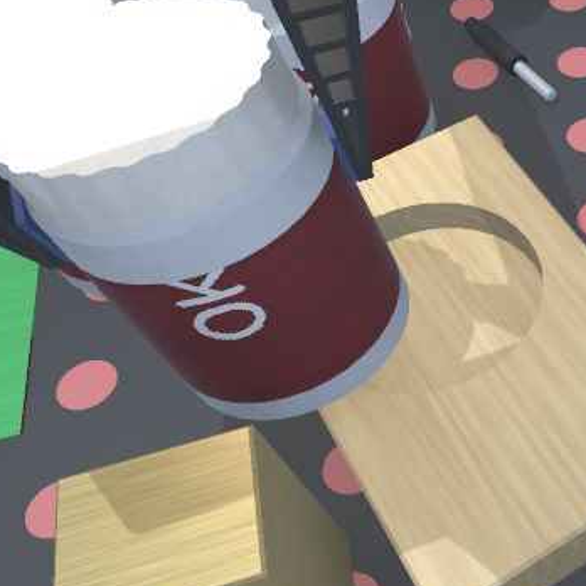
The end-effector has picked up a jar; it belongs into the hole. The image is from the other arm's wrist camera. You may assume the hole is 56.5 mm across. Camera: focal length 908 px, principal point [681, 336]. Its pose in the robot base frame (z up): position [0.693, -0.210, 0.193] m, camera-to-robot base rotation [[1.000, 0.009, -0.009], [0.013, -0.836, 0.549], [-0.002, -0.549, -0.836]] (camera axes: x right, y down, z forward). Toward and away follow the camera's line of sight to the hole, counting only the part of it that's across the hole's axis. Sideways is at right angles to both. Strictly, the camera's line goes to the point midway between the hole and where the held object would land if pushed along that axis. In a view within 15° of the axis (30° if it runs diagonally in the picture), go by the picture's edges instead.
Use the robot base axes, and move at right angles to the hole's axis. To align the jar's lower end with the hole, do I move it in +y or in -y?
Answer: +y
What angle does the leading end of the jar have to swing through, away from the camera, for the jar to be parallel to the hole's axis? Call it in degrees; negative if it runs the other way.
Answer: +5
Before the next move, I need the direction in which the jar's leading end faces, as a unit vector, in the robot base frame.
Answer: [0.08, -0.06, -1.00]
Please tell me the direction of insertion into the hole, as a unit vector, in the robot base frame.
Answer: [0.00, 0.00, -1.00]
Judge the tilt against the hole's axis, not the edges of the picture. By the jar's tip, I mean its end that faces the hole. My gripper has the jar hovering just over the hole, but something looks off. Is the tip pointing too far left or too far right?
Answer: Too far right.
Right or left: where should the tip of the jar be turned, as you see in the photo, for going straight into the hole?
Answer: left
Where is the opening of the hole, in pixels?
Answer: [424, 291]
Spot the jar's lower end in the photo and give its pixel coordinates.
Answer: [302, 329]
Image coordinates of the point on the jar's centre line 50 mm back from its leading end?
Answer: [188, 165]
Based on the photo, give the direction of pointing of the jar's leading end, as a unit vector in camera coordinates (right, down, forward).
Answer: [0.08, 0.59, 0.80]
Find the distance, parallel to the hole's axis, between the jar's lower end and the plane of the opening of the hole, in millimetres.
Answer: 4.1 mm
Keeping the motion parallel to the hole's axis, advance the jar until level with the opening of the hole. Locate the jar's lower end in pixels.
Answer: [308, 339]
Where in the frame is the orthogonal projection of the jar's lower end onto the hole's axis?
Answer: [420, 281]
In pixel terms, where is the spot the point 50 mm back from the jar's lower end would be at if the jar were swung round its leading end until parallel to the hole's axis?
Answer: [204, 175]
